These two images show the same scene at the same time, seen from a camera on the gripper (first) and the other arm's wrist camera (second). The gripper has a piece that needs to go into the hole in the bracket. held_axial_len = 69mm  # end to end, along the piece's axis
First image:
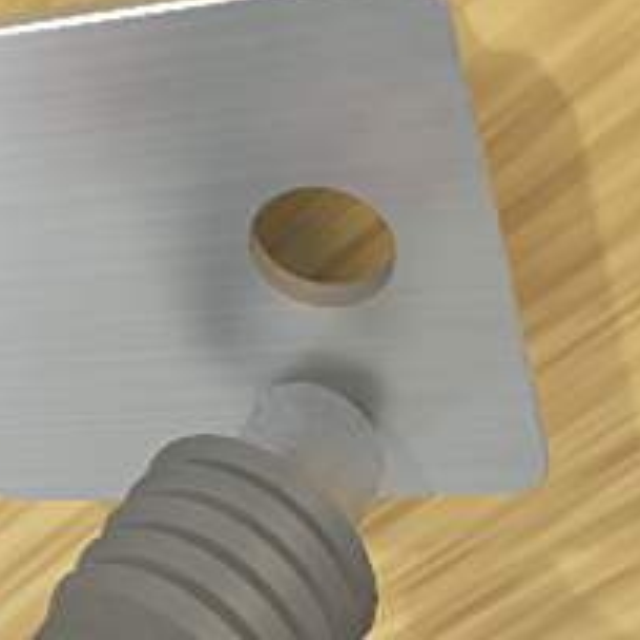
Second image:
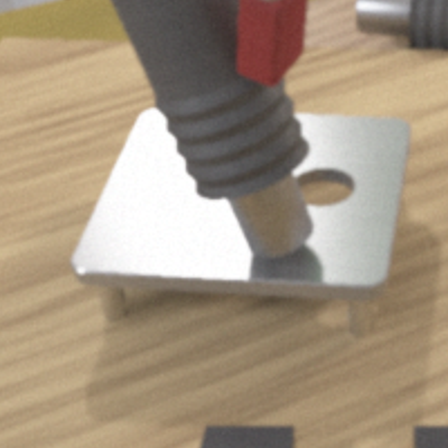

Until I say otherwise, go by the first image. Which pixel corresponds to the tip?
[321, 439]
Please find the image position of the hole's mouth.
[321, 248]
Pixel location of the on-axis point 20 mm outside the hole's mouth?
[305, 400]
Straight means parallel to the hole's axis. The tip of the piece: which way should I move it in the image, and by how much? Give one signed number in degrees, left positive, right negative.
19°
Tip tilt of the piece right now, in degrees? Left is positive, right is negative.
-19°
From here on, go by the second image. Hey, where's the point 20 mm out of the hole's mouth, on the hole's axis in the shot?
[315, 98]
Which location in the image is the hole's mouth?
[321, 186]
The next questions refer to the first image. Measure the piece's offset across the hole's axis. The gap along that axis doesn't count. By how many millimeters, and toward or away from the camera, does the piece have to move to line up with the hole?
20.8 mm toward the camera.
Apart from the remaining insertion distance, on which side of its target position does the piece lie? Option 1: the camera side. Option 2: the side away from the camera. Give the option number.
2
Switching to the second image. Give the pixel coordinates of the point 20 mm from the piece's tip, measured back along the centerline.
[242, 145]
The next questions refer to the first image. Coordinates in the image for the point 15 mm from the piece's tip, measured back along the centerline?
[256, 543]
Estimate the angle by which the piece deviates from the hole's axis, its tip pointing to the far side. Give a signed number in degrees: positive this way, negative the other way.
1
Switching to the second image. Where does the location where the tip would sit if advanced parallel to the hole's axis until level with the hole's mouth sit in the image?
[283, 248]
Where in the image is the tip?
[282, 239]
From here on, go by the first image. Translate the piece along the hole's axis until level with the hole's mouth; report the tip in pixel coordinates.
[323, 423]
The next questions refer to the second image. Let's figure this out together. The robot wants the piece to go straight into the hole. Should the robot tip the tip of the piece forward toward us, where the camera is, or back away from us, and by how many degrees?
Back away from us, 10 degrees.
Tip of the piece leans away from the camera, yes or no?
No
